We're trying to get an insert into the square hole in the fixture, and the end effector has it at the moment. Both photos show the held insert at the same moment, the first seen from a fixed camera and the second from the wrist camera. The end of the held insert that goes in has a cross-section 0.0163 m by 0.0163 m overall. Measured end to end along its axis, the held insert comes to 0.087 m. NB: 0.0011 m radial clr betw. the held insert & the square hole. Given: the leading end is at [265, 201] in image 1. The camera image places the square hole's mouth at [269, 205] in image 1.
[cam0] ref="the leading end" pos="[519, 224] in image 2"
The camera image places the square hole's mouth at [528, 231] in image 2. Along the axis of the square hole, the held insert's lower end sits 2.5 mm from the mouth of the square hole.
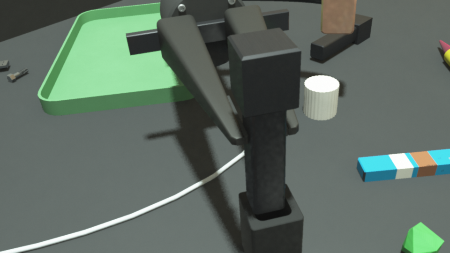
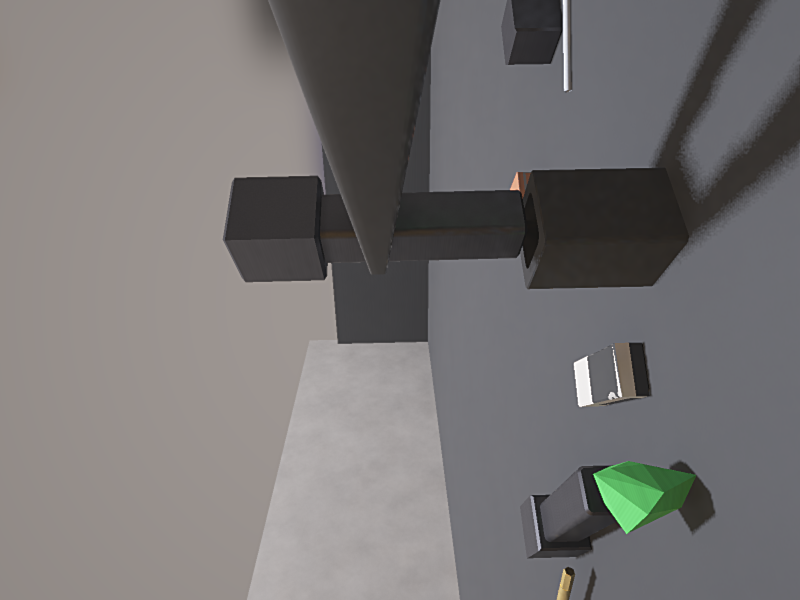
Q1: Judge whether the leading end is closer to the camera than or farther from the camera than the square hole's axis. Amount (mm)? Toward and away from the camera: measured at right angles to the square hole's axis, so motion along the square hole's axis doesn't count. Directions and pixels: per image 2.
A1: Farther, 0.8 mm
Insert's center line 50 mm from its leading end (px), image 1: [263, 120]
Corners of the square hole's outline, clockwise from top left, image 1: [247, 196], [281, 189], [293, 214], [257, 222]
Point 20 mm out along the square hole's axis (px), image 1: [269, 175]
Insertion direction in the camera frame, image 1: [0.07, 0.82, 0.57]
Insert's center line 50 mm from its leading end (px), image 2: [357, 228]
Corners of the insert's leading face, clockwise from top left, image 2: [521, 190], [528, 229], [518, 257], [512, 219]
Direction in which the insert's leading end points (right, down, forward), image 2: [1.00, -0.03, 0.01]
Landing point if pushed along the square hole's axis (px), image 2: [528, 224]
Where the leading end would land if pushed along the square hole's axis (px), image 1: [265, 205]
